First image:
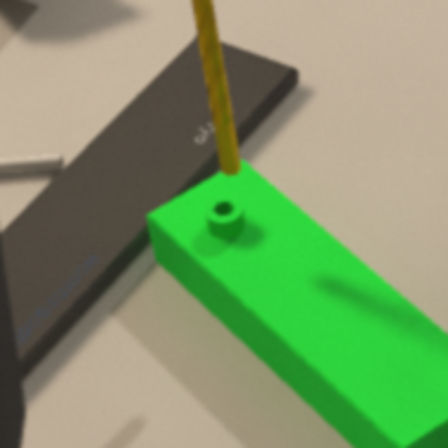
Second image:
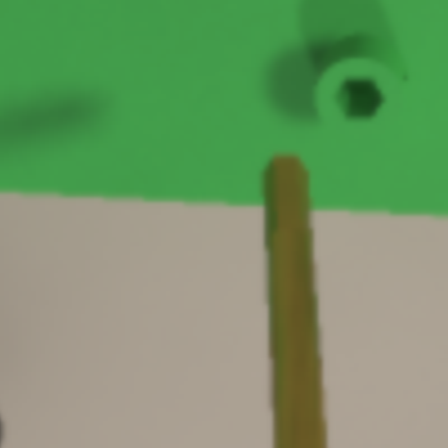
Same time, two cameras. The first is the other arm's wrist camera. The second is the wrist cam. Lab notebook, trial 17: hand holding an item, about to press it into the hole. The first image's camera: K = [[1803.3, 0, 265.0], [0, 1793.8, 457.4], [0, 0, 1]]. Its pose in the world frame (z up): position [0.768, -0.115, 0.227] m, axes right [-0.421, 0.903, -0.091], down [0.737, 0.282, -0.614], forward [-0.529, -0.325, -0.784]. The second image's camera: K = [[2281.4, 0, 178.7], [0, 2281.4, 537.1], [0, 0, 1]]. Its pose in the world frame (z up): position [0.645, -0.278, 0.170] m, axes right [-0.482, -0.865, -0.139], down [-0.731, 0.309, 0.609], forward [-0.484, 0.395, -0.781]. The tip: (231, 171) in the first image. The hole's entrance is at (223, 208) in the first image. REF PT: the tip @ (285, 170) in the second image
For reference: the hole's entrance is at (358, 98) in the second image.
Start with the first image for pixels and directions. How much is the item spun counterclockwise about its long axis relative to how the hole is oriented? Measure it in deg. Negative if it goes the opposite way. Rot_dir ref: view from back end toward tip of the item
0
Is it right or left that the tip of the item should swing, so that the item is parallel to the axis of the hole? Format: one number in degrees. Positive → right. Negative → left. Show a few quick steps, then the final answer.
Tip at (231, 171)
20 mm back along its center line: (213, 65)
If it were straight, that would be at (218, 75)
The difference has a component of 3.1 px left
At about 6.51 px/mm, that's 3.1 / 6.51 = 0.5 mm
Its back end leans asin(0.5 / 20) = 1° that way, so its tip points right
Final answer: -1
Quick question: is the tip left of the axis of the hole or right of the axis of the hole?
Right
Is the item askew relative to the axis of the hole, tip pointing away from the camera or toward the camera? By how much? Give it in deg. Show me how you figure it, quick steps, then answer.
If it were straight, the item would be seen about 48° from end-on
It's seen about 56° from end-on
Its back end leans 56 - 48 = 8° away from the camera, so its tip points toward the camera
Final answer: Toward, 8°
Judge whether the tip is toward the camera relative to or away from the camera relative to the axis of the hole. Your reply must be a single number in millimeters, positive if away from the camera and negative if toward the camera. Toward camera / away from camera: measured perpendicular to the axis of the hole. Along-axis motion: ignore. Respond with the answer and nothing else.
-3.7
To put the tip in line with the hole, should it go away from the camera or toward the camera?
Away
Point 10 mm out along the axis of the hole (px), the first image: (217, 164)
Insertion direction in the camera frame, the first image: [0.09, 0.61, 0.78]
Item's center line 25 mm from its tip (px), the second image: (297, 382)
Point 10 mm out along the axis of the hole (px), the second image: (348, 162)
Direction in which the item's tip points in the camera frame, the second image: [0.01, -0.65, 0.76]
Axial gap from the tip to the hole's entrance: 11.5 mm
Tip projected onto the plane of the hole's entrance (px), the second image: (301, 95)
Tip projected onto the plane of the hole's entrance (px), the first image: (239, 222)
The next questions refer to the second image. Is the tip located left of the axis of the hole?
Yes
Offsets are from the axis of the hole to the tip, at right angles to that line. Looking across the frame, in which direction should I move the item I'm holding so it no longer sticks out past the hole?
To the right.
